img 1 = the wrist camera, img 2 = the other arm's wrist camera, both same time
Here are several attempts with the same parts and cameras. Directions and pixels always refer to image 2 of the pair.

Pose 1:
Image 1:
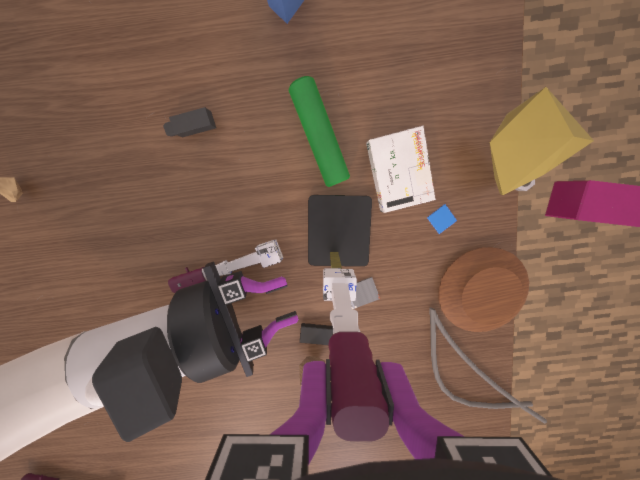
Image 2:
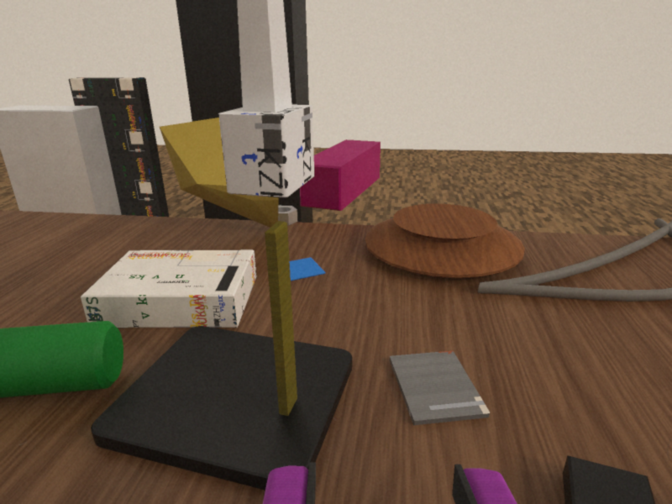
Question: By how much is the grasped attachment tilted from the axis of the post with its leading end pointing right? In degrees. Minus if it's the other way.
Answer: 0

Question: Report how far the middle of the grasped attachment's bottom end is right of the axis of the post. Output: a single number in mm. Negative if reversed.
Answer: 0.0

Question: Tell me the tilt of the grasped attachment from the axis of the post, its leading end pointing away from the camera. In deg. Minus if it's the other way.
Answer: 0

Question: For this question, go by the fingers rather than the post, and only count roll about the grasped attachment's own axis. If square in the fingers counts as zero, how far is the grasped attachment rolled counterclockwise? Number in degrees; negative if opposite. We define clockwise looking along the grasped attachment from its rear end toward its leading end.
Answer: 0
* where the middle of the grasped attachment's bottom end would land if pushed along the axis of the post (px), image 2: (276, 225)

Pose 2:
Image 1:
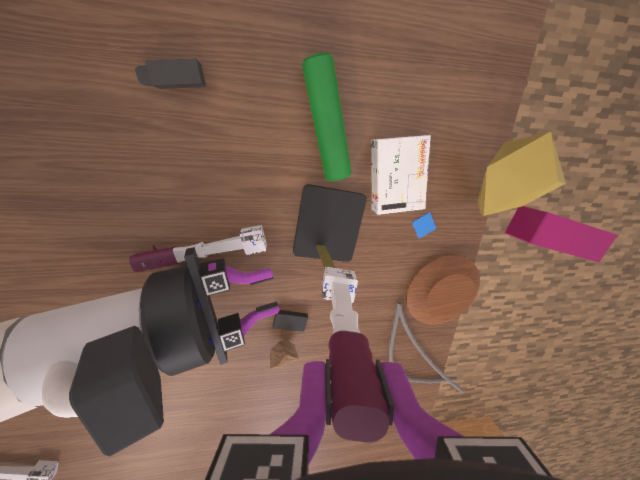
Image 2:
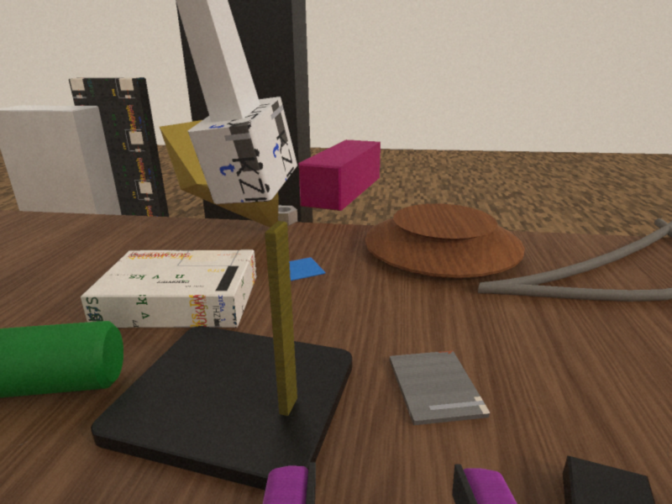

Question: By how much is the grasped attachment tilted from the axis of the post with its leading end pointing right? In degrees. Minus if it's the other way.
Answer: +11

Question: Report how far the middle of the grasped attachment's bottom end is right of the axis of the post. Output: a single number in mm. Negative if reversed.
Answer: -3.7

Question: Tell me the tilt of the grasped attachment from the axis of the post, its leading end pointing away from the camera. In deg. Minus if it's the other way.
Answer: +7

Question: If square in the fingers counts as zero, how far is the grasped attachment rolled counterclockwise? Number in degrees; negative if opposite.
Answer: -8
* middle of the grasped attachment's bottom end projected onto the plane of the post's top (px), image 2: (261, 224)

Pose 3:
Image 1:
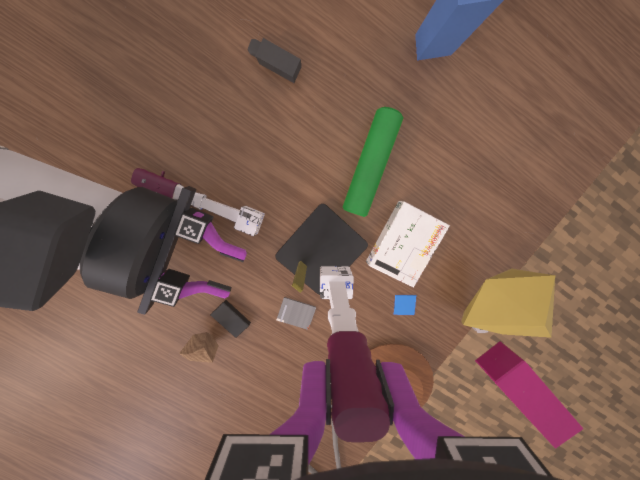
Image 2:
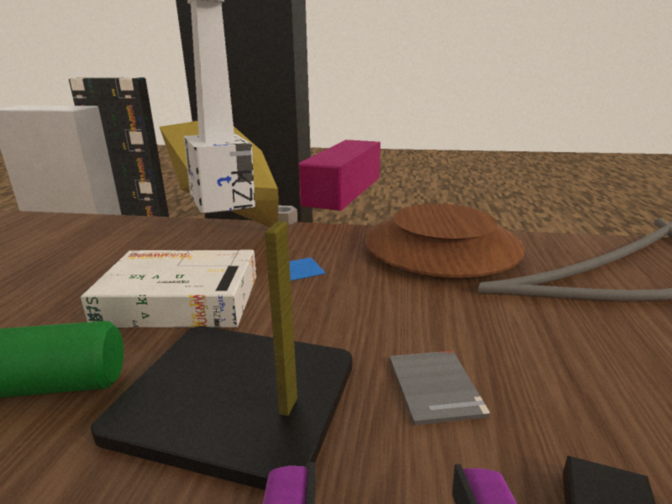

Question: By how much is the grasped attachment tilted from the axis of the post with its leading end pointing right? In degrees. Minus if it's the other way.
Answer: -2

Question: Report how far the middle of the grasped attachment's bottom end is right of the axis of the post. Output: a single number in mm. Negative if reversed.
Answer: -13.7

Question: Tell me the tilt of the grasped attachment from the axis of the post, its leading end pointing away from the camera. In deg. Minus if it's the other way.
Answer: -1

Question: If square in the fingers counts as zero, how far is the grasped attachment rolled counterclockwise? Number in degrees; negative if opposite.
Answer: 0
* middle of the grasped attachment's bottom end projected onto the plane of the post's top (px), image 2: (221, 202)
